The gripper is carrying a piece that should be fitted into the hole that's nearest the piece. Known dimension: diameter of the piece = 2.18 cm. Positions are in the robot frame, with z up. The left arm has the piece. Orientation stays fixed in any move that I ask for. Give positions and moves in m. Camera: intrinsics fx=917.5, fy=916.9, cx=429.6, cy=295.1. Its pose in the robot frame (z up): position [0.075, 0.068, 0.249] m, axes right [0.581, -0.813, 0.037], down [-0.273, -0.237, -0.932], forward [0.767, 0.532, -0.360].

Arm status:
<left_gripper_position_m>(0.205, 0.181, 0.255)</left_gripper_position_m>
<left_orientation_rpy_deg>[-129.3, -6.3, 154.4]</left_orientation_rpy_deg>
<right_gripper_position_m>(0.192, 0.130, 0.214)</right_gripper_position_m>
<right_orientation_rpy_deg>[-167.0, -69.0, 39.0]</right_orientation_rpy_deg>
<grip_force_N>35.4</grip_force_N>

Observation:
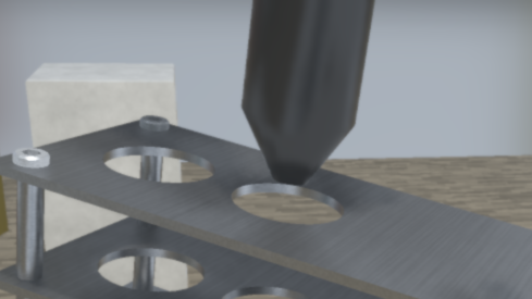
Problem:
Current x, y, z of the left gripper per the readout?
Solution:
(0.205, 0.181, 0.255)
